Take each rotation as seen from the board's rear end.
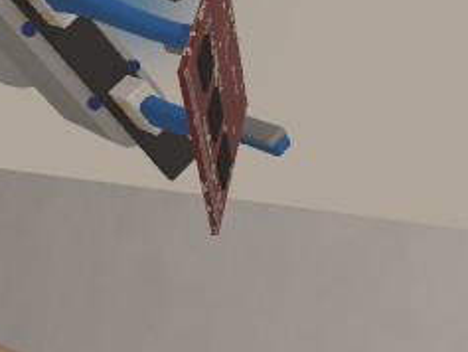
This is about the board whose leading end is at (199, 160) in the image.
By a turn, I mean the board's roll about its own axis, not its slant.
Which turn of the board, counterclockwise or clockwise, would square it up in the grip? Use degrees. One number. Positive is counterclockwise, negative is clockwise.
-26
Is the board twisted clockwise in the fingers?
No
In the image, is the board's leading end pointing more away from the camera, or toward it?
Toward
